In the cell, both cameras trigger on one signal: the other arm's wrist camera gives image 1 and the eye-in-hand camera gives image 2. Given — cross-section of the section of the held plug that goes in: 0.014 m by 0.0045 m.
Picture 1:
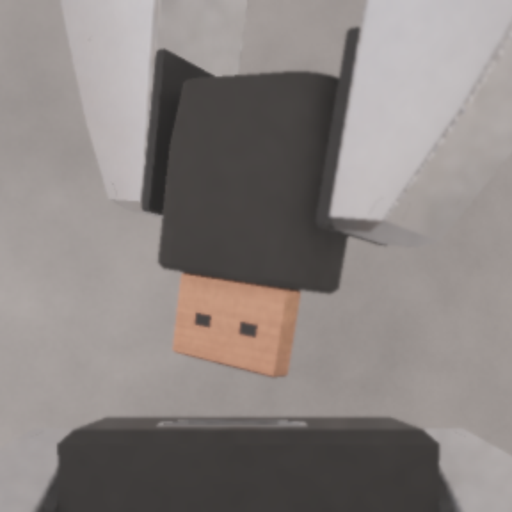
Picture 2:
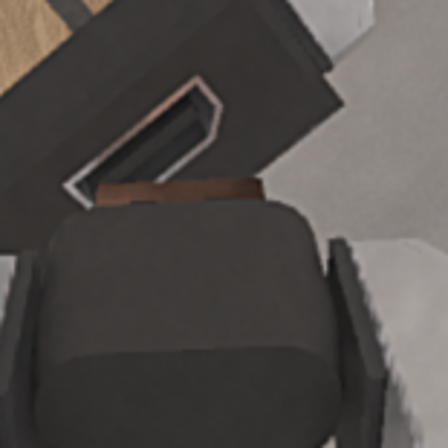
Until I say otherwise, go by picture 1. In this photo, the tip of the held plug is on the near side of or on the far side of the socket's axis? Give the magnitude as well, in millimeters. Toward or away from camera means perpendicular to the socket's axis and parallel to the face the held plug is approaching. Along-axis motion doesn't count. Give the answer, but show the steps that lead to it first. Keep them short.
Picture 1: tip at (232, 364), socket at (232, 423)
Picture 2: tip at (181, 202), socket at (150, 153)
Let g be the gap along the axis, d the offset away from picture 1's camera, and s the offset to the right in picture 1
s ≈ 0.0 mm
In picture 1 it looks 6.5 mm out along the axis: 1.0 g + 0.1 d = 6.5
In picture 2 it looks 5.0 mm out along the axis: 0.48 g + 0.83 d + 0.29 s = 5.0
Solving: g = 6.3 mm, d = 2.4 mm
Final answer: Far side, 2.4 mm
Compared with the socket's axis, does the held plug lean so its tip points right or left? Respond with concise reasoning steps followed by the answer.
Tip at (232, 364)
20 mm back along its center line: (259, 171)
If it were straight, that would be at (231, 175)
The difference has a component of 26.7 px right
At about 9.55 px/mm, that's 26.7 / 9.55 = 2.8 mm
Its back end leans asin(2.8 / 20) = 8° that way, so its tip points left
Final answer: Left
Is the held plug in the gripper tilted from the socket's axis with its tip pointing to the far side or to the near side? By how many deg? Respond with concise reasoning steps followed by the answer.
If it were straight, the held plug would be seen about 90° from end-on
It's seen about 82° from end-on
Its back end leans 90 - 82 = 8° to the near side, so its tip points to the far side
Final answer: Far side, 8 deg
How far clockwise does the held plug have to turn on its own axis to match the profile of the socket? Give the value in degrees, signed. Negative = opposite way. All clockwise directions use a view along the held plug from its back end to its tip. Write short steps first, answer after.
Across its tip, its midline runs from (185, 352) to (285, 377)
Matched to the socket, that would run from (169, 354) to (295, 373)
So it's rolled about 36° clockwise
Final answer: -36
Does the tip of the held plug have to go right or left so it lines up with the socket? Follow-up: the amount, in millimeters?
0.0 mm
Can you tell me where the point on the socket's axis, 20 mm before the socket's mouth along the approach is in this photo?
(232, 232)
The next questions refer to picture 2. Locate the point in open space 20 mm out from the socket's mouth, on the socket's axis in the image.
(201, 272)
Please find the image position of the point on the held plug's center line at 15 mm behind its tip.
(185, 299)
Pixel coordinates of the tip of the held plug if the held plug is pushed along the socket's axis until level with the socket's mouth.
(166, 169)
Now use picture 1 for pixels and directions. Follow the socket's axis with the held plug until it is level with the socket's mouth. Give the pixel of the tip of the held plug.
(232, 421)
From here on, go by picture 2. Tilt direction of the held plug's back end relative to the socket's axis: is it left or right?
Left
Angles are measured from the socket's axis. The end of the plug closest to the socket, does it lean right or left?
It leans right.
